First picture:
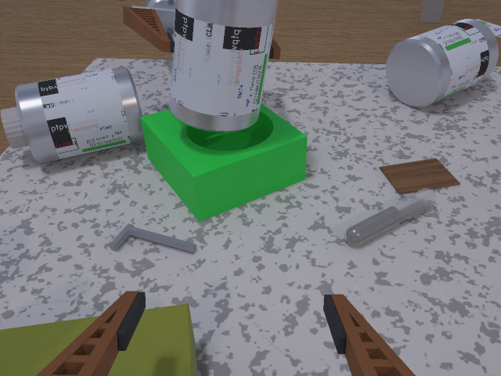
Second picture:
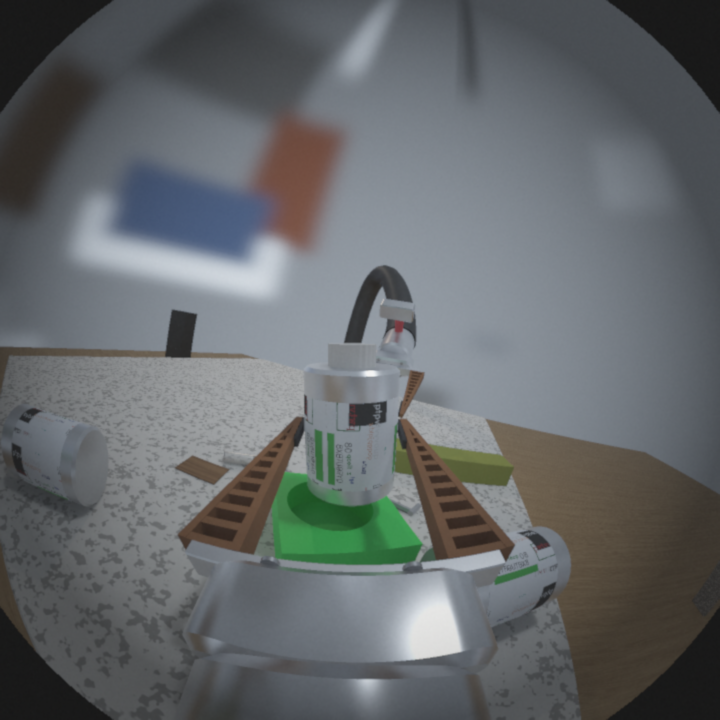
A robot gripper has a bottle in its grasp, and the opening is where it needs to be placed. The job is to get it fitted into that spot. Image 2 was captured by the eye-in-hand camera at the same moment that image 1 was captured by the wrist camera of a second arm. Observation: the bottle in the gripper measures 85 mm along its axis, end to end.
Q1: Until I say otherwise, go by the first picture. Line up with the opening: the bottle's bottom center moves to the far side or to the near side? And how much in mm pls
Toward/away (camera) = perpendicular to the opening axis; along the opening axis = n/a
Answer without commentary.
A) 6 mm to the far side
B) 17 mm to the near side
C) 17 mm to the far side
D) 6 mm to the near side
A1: A

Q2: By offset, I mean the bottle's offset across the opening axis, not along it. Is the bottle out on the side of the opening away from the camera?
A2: No

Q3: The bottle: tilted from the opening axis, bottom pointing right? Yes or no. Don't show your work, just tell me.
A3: No

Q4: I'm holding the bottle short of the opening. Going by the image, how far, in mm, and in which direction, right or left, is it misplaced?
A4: 9 mm, left

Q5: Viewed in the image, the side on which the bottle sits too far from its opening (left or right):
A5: Left

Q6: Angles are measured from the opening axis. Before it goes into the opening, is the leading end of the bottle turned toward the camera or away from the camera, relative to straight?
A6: toward

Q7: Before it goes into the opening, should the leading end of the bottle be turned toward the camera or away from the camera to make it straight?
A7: away
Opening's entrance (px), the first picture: (229, 127)
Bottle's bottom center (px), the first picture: (214, 112)
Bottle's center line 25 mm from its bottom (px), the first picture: (218, 72)
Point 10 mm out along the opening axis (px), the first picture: (229, 112)
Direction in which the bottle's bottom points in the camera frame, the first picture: [-0.15, 0.82, 0.55]
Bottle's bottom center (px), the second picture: (350, 484)
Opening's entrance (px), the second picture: (330, 503)
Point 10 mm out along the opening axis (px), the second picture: (333, 490)
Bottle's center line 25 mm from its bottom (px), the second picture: (350, 447)
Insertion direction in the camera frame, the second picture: [-0.20, 0.98, 0.07]
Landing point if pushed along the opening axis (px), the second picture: (346, 501)
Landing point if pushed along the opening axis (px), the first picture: (216, 133)

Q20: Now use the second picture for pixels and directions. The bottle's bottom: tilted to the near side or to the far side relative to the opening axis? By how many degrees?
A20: 1° to the far side
